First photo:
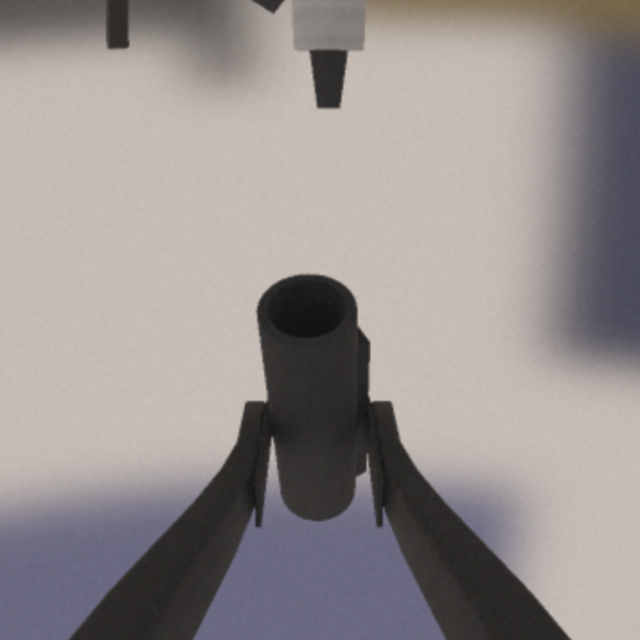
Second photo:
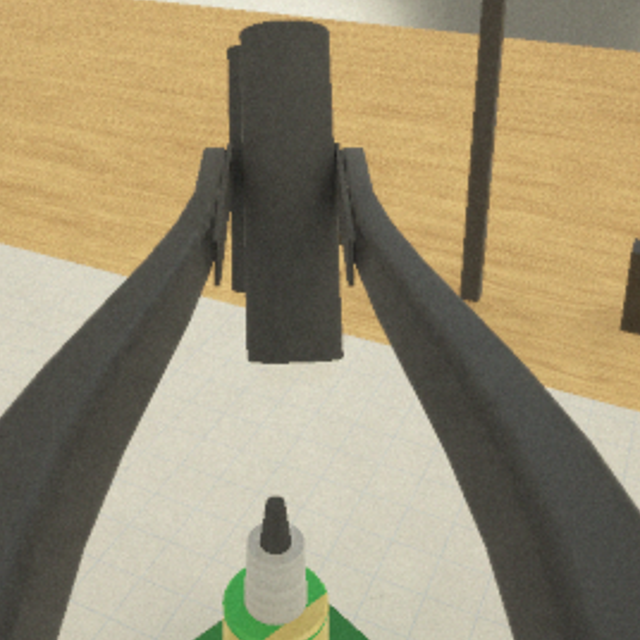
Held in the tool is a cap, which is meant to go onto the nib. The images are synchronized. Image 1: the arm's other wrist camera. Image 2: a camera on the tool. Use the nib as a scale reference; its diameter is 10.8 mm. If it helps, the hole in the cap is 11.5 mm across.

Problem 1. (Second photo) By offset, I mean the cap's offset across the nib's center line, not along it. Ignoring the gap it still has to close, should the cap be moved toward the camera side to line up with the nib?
No
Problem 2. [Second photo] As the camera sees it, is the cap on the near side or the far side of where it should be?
the near side
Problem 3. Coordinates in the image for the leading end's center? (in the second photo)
x=295, y=360
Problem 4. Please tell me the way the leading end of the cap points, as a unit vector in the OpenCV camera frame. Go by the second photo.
[0.03, 0.98, -0.20]
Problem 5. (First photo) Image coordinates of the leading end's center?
x=306, y=308
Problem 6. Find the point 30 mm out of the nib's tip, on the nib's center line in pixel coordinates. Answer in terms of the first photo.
x=327, y=312
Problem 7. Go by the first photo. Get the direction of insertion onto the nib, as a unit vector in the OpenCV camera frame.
[0.00, -0.93, -0.36]
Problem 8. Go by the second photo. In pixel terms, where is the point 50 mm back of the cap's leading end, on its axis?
x=284, y=47
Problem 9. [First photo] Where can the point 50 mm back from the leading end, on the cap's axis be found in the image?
x=317, y=482
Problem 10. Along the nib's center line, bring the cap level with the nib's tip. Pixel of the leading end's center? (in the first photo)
x=306, y=109
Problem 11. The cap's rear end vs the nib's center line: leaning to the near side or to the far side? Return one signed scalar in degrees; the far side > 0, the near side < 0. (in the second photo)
+31
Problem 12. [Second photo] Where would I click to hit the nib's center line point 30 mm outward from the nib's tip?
x=275, y=347
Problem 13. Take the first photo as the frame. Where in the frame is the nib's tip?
x=328, y=108
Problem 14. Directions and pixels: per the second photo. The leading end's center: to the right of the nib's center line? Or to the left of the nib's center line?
Right
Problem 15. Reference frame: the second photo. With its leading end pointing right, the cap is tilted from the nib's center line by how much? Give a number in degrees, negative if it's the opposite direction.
+2
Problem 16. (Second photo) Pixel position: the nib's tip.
x=275, y=502
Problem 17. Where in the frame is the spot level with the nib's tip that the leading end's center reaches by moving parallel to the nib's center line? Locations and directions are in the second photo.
x=294, y=510
